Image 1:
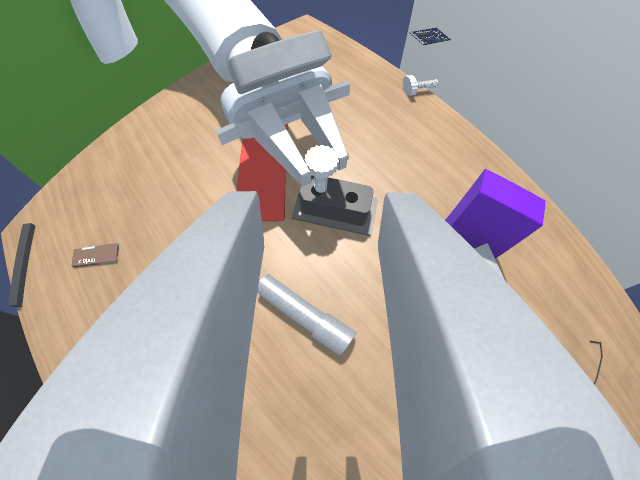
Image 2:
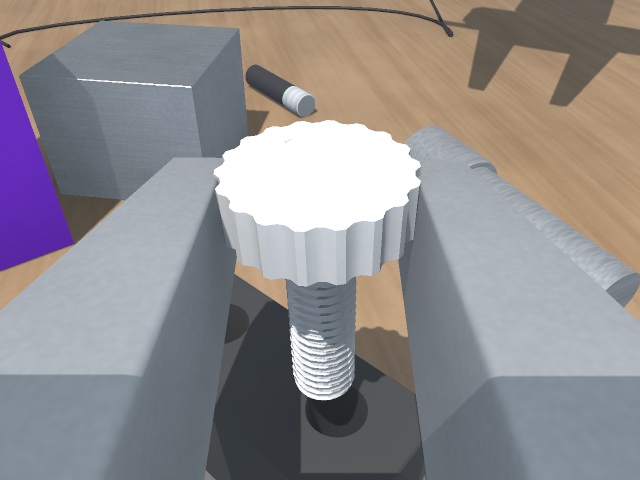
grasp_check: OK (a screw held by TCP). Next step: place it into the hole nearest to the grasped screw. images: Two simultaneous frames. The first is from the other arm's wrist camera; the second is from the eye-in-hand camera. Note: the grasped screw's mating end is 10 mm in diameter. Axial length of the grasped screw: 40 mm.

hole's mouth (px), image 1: (317, 190)
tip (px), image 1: (320, 187)
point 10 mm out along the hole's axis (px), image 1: (317, 183)
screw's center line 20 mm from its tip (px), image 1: (321, 173)
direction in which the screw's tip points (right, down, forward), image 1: [-0.02, 0.38, 0.93]
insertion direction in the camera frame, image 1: [0.00, 0.36, 0.93]
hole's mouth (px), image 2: (336, 408)
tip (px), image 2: (324, 375)
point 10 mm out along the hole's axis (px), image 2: (338, 371)
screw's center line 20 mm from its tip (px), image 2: (321, 288)
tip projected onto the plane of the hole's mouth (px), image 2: (323, 396)
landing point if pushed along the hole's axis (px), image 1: (320, 191)
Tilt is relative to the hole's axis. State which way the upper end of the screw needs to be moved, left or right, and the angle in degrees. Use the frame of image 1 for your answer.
Left, 2 degrees
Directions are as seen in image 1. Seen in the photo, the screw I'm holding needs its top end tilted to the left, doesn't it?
Yes
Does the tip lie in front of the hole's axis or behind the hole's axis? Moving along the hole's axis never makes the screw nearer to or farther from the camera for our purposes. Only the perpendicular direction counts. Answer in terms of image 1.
in front
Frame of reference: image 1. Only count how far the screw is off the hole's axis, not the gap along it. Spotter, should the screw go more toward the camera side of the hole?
No
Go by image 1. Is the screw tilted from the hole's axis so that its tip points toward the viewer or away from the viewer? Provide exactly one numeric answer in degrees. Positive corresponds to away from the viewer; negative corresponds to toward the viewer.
-1
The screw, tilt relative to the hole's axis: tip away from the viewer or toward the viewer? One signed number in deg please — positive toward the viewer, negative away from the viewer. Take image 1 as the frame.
1
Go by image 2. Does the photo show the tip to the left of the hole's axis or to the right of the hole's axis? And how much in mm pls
left, 2.2 mm
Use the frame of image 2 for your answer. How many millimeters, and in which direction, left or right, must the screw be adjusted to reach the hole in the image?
2.2 mm, right
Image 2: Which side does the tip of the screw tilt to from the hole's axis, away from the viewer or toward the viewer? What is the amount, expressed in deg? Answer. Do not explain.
away, 1°
